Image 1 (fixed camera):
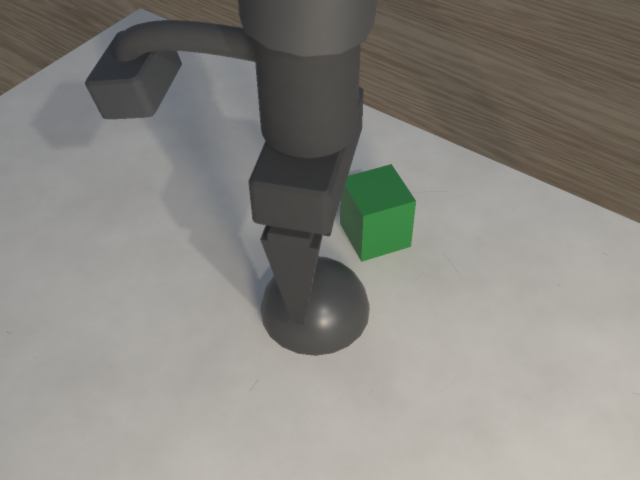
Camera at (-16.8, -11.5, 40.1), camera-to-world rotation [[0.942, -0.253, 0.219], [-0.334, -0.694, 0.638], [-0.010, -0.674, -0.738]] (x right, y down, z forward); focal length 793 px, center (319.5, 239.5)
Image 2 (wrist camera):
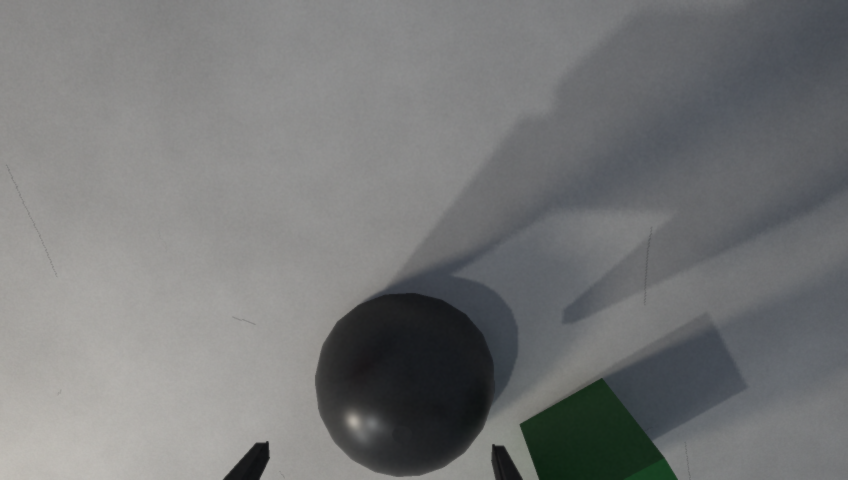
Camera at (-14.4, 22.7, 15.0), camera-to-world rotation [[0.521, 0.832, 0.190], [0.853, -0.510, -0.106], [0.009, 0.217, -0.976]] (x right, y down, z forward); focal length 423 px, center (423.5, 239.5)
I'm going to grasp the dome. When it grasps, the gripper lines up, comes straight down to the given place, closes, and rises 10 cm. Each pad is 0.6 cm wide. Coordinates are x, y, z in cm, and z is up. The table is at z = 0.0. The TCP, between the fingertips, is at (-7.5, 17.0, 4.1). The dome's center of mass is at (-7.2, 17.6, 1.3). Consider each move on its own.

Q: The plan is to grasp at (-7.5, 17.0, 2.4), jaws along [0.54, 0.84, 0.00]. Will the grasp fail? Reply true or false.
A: true

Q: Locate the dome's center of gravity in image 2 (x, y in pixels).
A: (404, 395)

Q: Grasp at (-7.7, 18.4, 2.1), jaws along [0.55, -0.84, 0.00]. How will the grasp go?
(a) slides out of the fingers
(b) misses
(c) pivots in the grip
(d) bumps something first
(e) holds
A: d
